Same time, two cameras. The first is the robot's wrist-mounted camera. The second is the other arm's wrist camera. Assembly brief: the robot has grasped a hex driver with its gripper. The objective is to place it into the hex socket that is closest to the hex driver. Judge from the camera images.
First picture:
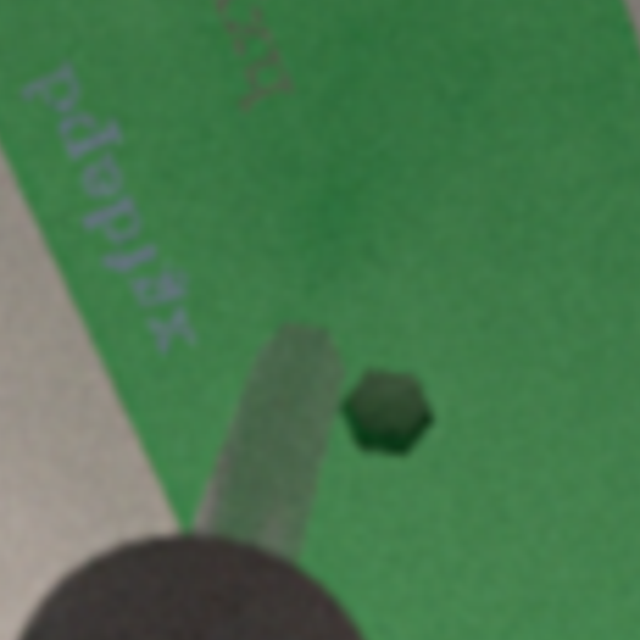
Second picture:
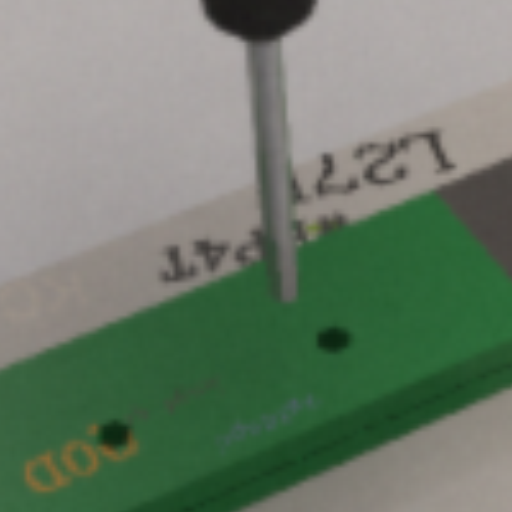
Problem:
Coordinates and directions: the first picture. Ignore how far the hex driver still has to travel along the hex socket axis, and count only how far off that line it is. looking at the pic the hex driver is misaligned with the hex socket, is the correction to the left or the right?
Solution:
to the right

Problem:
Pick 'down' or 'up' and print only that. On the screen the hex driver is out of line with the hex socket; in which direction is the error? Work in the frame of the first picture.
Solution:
up

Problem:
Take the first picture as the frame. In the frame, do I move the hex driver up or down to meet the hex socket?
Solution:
down
